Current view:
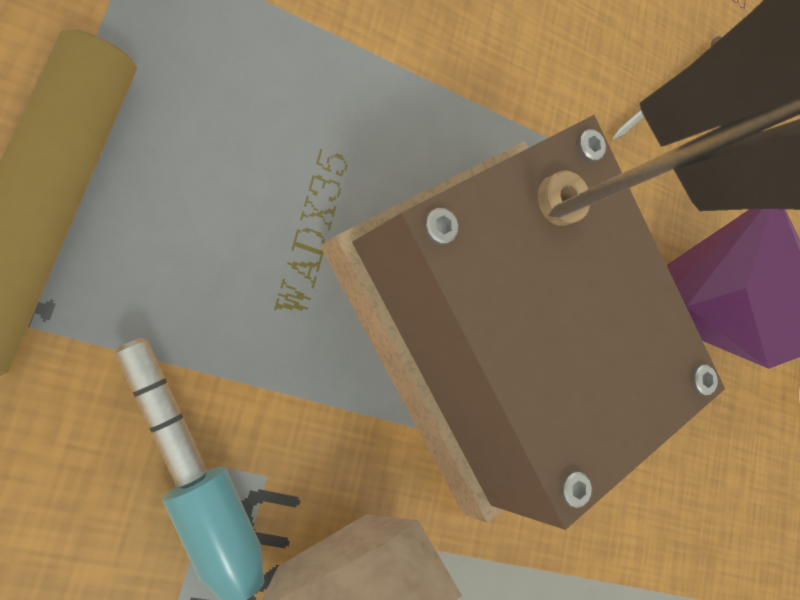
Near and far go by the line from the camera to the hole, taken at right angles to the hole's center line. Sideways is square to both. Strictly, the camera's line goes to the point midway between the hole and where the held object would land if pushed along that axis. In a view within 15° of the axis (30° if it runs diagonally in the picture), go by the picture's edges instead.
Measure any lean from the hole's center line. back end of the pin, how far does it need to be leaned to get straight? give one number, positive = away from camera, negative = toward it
+9°

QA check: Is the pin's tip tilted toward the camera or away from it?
The tip is tilted 9° away from the camera.

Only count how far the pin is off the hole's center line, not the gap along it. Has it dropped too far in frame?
Yes

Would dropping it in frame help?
No

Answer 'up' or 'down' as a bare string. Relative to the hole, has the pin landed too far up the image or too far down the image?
down

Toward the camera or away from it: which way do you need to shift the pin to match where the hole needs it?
Away
